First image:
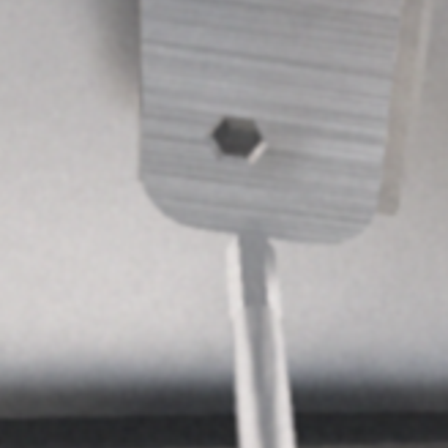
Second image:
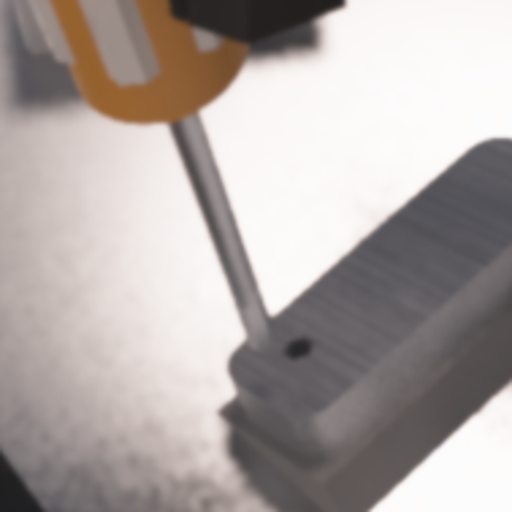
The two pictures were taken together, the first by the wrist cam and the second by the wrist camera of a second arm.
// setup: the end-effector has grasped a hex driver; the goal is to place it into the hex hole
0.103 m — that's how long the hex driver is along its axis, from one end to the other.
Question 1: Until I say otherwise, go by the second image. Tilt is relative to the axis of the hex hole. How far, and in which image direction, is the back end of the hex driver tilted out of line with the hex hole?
3° to the right
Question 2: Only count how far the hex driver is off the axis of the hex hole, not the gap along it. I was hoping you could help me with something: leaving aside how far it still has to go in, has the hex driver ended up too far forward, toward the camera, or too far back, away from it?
forward
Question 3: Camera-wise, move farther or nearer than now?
Farther
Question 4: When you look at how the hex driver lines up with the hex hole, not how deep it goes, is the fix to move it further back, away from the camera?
Yes
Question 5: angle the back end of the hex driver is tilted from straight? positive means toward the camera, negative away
+11°
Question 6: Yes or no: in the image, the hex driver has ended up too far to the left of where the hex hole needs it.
Yes
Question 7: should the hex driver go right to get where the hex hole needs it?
yes
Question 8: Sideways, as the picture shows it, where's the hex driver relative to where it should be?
Too far left
